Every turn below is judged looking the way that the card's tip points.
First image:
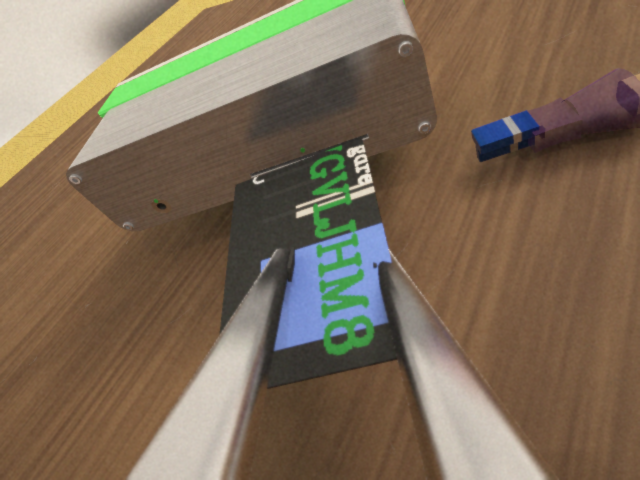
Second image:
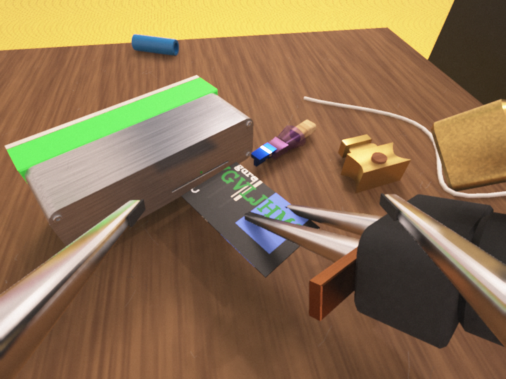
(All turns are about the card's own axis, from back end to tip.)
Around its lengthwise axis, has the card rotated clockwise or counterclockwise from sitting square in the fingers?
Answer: counterclockwise
